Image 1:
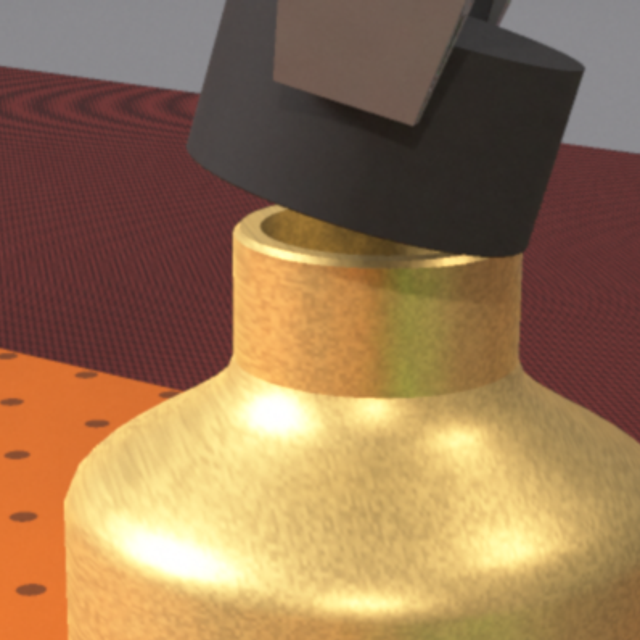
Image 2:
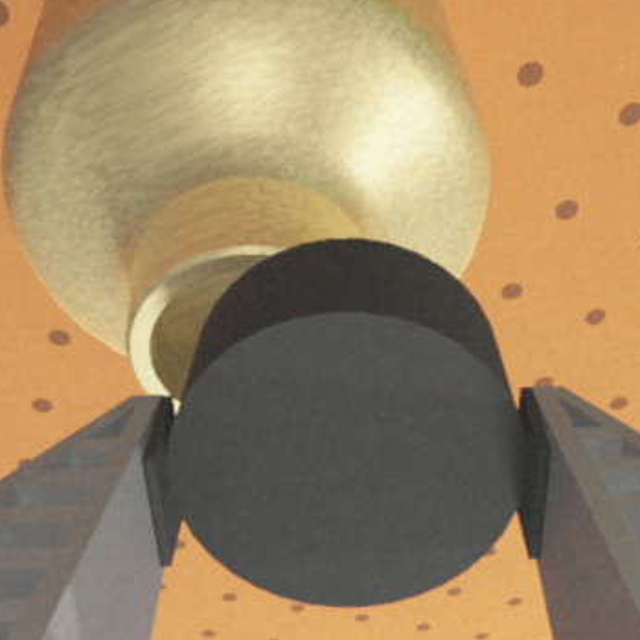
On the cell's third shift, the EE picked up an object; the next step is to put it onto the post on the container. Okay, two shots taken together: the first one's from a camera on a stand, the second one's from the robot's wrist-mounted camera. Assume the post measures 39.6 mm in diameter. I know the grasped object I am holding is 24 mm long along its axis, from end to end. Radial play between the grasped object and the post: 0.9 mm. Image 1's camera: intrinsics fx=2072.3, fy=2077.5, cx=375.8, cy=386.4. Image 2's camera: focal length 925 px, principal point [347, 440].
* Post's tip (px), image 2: [255, 354]
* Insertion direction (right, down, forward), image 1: [-0.02, 0.95, 0.30]
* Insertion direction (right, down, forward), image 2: [-0.08, -0.74, 0.67]
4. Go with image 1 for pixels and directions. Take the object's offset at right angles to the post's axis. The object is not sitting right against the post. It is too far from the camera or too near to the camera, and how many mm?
Too near to the camera, by 13 mm.
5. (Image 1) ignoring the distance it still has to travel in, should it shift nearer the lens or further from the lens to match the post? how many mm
further from the lens, 13 mm
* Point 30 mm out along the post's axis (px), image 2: [259, 506]
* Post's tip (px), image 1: [378, 226]
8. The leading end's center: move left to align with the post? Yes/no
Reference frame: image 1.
No
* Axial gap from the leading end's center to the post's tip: 7 mm
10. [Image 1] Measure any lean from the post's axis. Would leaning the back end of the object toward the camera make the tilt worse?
No
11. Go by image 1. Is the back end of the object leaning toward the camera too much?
No
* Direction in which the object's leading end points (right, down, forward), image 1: [-0.28, 0.92, 0.26]
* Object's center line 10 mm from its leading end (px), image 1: [379, 122]
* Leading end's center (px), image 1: [357, 196]
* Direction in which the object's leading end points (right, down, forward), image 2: [0.00, -0.54, 0.84]
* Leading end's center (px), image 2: [347, 382]
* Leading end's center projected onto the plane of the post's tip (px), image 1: [356, 250]
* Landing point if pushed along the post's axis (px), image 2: [343, 350]
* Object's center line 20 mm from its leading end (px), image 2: [347, 456]
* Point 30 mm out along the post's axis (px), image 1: [382, 5]
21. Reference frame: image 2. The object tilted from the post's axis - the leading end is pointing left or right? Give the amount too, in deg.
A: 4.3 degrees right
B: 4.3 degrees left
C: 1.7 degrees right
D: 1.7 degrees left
A
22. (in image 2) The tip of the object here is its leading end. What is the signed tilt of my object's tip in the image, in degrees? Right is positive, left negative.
4.3°
